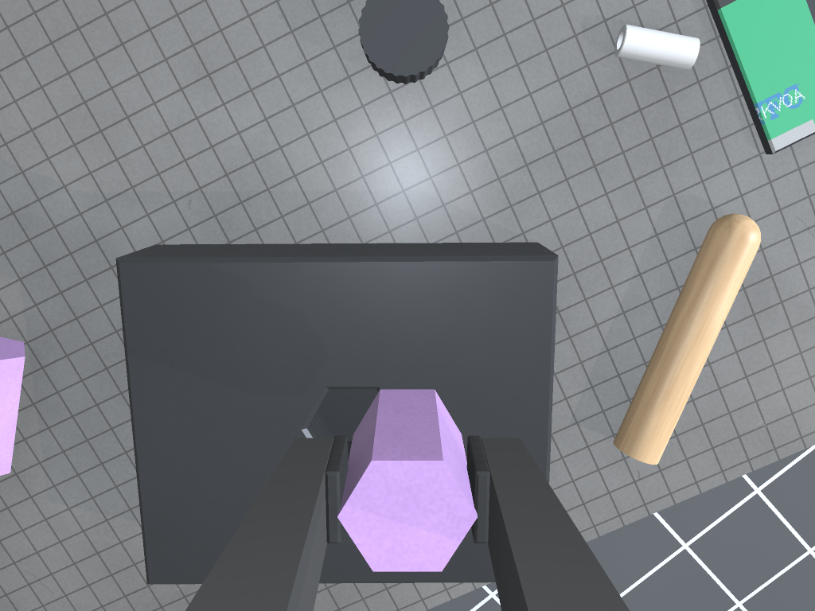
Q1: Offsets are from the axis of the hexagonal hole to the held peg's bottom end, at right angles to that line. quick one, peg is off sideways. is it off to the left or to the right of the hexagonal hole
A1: to the right

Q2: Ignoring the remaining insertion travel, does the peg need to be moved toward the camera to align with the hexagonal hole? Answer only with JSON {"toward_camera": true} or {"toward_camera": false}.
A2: {"toward_camera": false}
